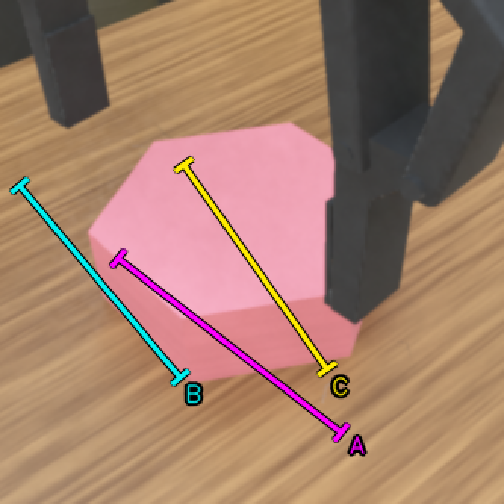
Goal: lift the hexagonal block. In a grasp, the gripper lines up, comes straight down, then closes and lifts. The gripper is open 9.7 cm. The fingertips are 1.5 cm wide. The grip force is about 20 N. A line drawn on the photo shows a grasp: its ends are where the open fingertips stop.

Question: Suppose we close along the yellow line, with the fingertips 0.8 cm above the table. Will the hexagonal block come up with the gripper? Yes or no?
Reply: Yes
